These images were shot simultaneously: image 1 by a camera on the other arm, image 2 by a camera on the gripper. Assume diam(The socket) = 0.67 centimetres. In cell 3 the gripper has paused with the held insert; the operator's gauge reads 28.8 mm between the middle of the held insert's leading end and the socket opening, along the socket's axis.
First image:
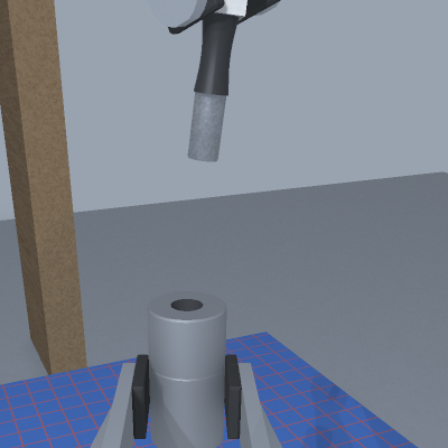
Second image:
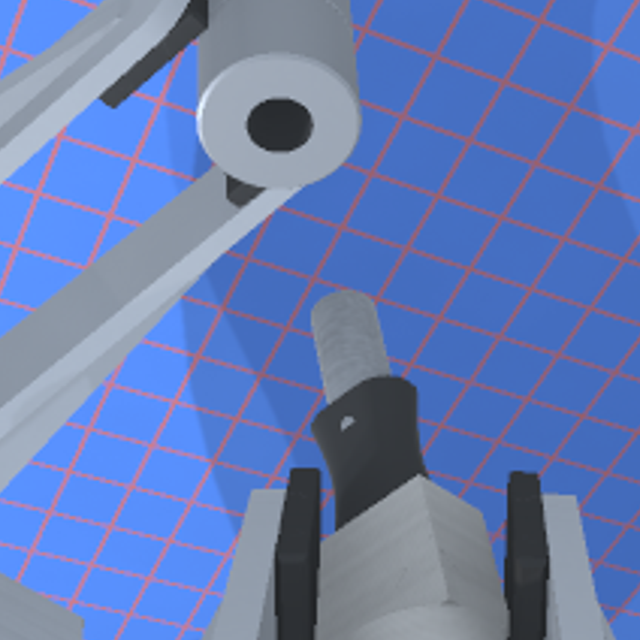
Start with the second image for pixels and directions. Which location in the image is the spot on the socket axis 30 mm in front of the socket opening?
(289, 325)
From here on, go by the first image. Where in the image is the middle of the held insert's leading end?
(202, 159)
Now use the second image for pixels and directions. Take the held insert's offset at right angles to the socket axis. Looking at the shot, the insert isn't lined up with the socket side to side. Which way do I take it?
Left
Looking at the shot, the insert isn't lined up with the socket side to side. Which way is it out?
Right
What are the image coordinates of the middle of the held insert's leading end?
(342, 312)
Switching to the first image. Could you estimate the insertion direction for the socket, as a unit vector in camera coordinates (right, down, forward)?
[0.00, 0.91, 0.42]
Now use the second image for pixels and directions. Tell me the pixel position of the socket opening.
(279, 125)
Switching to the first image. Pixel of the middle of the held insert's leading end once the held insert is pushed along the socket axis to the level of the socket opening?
(201, 298)
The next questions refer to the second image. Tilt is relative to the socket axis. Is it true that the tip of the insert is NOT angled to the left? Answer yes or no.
no
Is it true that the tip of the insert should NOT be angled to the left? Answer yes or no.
yes
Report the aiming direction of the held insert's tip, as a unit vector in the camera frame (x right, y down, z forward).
[-0.20, -0.74, 0.64]
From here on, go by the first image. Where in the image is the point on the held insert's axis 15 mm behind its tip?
(213, 75)
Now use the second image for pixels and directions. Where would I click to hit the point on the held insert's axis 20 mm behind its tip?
(380, 486)
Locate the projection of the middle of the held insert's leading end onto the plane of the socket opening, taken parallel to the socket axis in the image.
(327, 122)
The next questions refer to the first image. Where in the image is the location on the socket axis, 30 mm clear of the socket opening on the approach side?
(186, 155)
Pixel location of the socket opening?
(186, 304)
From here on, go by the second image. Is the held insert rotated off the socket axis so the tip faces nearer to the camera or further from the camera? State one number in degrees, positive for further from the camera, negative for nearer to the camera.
-4
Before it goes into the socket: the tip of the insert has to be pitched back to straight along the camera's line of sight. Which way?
Away from the lens
